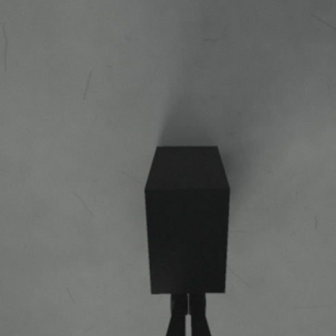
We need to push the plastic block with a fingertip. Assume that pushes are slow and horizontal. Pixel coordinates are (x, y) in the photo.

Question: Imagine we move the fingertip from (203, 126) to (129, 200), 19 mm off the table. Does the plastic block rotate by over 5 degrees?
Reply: Yes
